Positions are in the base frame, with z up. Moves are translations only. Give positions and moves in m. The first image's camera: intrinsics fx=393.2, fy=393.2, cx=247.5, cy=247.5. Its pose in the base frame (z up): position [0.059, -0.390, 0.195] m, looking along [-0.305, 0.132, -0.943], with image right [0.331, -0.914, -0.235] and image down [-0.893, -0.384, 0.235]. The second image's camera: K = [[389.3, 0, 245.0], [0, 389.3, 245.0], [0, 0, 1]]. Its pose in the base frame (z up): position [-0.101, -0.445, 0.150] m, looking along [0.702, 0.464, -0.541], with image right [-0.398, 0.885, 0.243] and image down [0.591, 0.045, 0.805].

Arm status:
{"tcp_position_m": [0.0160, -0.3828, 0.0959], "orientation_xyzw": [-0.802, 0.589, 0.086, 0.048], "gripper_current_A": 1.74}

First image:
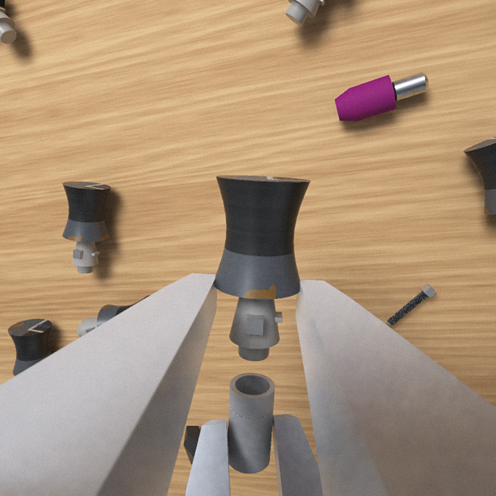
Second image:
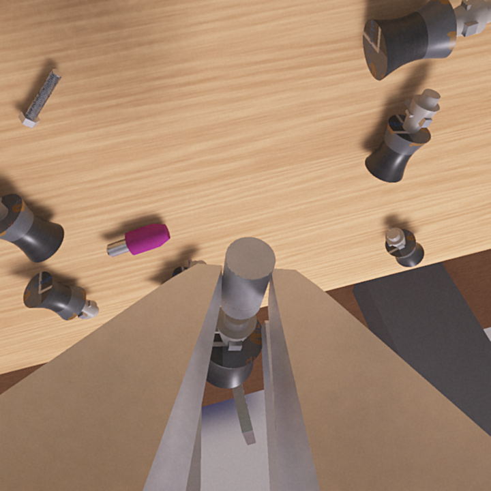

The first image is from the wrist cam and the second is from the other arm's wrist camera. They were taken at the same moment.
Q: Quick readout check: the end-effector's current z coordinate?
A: 0.0959 m
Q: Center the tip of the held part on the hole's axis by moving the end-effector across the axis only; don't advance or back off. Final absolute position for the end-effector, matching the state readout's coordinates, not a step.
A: [0.0161, -0.3830, 0.0959]
